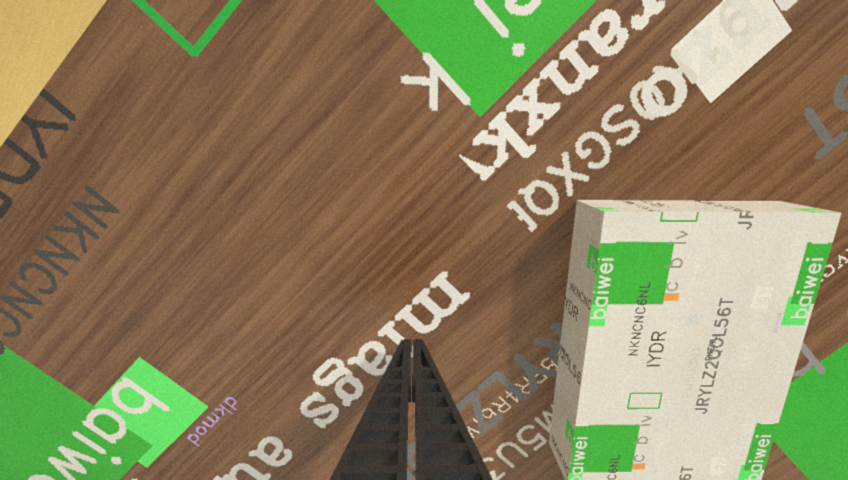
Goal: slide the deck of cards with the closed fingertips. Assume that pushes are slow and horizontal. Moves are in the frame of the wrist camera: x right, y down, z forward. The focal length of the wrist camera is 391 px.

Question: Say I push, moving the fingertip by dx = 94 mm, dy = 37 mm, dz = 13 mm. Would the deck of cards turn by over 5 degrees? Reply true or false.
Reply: true

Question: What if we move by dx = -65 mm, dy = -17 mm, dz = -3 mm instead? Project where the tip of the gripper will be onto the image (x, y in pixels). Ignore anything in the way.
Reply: (212, 298)

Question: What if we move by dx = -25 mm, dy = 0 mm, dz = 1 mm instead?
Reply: (338, 346)
